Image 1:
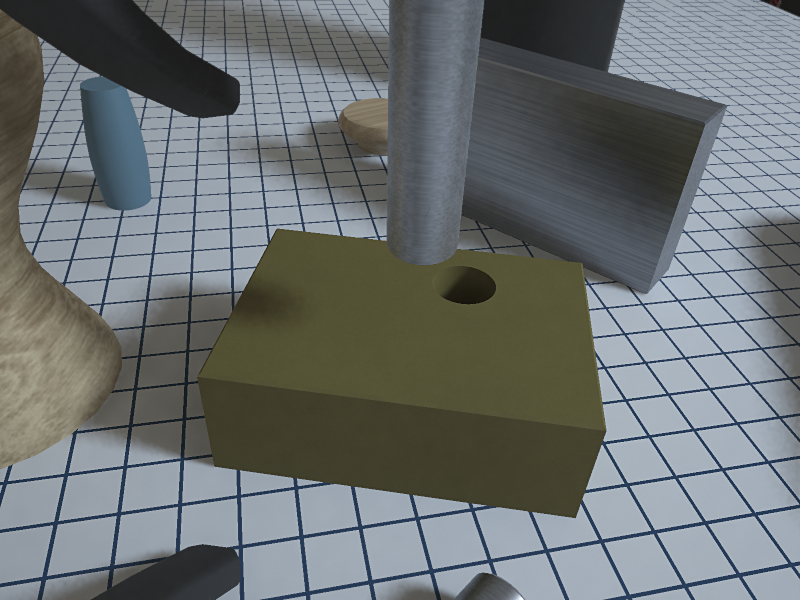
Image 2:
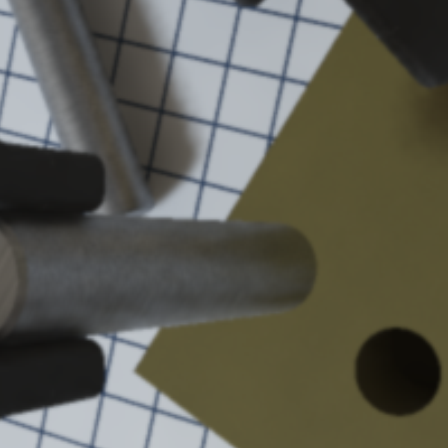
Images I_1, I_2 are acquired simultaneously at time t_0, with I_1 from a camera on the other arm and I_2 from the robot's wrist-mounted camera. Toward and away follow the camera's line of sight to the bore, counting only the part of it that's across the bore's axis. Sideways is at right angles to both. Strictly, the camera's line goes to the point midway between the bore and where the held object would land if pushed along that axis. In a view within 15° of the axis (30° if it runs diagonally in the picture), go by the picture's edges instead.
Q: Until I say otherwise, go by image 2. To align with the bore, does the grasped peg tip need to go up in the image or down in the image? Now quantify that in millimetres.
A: Down, 25.4 mm
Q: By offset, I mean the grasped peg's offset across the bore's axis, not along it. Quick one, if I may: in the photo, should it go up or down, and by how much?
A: Down, 25.4 mm
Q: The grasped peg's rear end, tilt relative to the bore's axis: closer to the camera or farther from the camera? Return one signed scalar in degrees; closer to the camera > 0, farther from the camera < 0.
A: -3
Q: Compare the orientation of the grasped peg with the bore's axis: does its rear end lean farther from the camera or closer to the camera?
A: Farther
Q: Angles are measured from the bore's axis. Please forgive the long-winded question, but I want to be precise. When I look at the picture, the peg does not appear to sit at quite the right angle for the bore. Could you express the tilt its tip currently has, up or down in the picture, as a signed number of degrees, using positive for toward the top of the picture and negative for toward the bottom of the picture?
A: -6°
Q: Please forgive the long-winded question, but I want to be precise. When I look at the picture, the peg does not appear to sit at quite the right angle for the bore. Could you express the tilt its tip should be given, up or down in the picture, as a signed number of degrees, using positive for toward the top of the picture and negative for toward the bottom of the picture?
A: +6°
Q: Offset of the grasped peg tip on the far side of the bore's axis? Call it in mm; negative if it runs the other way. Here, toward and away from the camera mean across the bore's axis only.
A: +3.4
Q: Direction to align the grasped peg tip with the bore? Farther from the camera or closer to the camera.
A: Closer
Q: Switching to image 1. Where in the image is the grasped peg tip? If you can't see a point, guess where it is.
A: (422, 244)
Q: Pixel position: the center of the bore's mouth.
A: (464, 284)
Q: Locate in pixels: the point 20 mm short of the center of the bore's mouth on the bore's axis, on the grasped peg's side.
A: (472, 218)
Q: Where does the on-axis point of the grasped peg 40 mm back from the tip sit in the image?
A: (432, 60)
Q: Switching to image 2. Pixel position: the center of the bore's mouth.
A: (397, 371)
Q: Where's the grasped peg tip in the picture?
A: (277, 267)
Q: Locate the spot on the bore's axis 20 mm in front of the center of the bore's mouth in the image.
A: (368, 392)
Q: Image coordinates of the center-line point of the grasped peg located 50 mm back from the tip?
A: (108, 274)
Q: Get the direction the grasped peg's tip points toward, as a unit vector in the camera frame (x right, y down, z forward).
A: [0.34, 0.02, 0.94]
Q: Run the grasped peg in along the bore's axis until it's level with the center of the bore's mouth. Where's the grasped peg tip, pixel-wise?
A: (325, 255)
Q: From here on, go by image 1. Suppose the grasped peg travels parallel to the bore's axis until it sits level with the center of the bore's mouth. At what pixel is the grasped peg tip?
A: (414, 338)
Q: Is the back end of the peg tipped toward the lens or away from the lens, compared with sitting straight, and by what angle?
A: Toward the lens, 7°
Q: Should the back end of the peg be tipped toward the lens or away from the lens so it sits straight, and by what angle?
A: Away from the lens, 7°
